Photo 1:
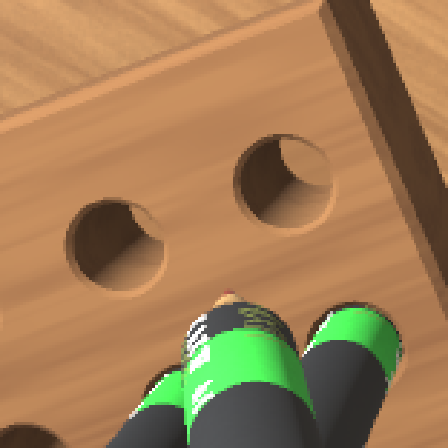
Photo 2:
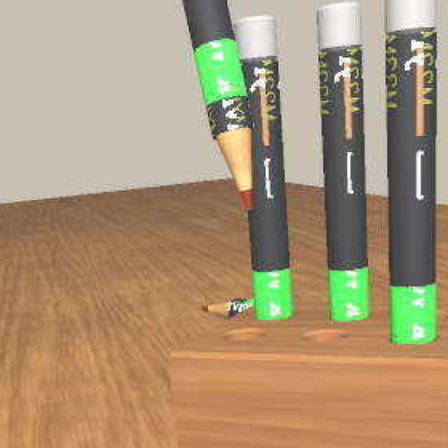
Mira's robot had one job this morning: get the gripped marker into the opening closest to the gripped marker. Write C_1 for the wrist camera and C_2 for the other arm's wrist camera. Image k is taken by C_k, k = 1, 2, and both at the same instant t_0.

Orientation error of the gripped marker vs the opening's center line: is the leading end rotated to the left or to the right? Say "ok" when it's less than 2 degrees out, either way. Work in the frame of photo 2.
Right
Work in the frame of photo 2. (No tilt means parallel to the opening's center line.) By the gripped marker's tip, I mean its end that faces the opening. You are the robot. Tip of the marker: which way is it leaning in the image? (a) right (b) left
a
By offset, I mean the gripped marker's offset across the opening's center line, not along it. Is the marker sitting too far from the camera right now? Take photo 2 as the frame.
Yes
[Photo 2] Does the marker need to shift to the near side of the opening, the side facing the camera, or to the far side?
near
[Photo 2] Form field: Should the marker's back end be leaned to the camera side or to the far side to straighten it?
The back end should be leaned 13° to the camera side.
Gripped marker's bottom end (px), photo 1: (228, 294)
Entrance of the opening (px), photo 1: (285, 185)
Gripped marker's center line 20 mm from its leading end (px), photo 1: (239, 354)
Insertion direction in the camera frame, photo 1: [0.01, -0.24, 0.97]
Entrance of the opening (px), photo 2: (244, 334)
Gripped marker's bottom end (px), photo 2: (249, 209)
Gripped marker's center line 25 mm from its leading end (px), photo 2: (229, 116)
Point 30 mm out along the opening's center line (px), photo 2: (235, 226)
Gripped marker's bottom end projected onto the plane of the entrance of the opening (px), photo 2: (258, 329)
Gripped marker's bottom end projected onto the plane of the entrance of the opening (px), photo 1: (283, 227)
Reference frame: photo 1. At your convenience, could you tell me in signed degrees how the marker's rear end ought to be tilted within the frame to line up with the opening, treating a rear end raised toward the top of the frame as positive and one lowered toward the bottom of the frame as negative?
+3°
